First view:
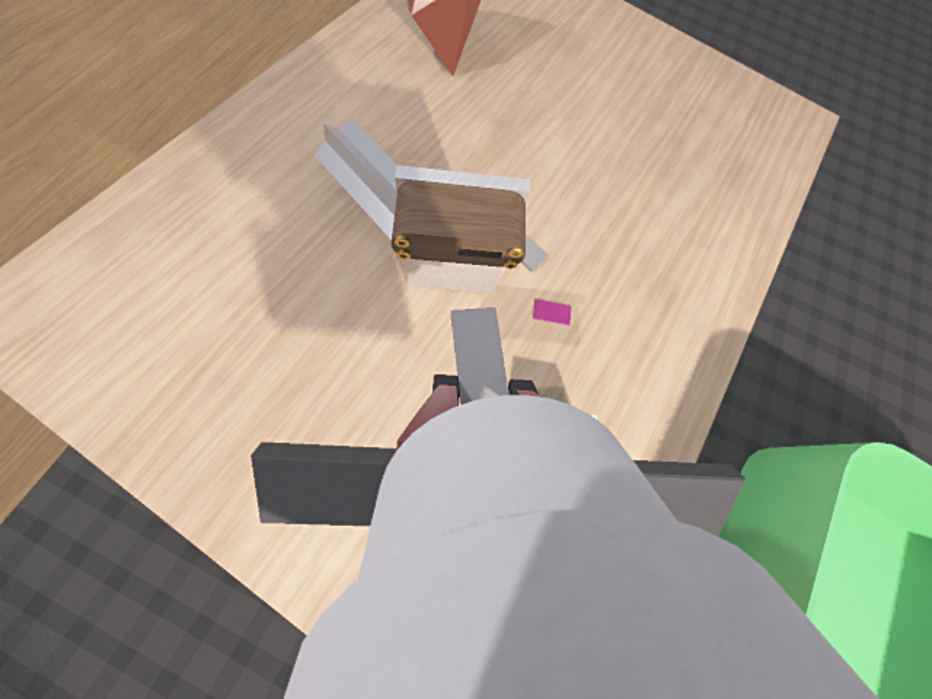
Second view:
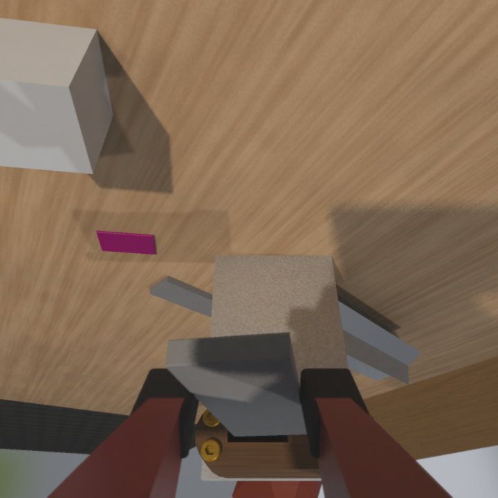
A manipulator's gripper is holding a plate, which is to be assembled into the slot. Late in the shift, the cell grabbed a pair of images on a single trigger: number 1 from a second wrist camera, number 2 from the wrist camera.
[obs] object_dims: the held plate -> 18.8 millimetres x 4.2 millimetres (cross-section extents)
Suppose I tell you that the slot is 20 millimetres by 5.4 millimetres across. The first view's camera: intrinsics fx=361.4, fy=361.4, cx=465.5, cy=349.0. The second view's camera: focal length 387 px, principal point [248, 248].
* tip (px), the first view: [472, 310]
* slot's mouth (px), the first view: [480, 253]
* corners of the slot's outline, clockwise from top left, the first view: [458, 248], [502, 252], [500, 258], [457, 254]
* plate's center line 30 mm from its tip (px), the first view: [482, 380]
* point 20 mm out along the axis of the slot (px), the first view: [478, 293]
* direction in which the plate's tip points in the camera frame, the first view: [-0.12, -0.95, 0.29]
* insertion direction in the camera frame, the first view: [0.04, -0.95, 0.31]
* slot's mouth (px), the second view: [257, 433]
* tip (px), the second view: [270, 426]
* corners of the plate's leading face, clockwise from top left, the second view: [235, 419], [305, 417], [306, 434], [234, 436]
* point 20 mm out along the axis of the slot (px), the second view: [259, 419]
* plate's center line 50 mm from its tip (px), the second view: [233, 360]
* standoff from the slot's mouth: 30 mm
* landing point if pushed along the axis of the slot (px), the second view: [266, 446]
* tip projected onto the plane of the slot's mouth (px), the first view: [475, 248]
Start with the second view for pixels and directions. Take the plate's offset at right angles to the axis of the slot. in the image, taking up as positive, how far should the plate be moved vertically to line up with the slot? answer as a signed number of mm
+4 mm
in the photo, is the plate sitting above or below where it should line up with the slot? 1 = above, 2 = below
2
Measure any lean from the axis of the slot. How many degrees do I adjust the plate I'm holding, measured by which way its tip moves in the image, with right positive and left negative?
-9.1°
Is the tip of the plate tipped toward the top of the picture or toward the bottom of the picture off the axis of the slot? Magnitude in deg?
0.0 deg
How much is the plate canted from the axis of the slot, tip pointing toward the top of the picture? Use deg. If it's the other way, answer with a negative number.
0.0
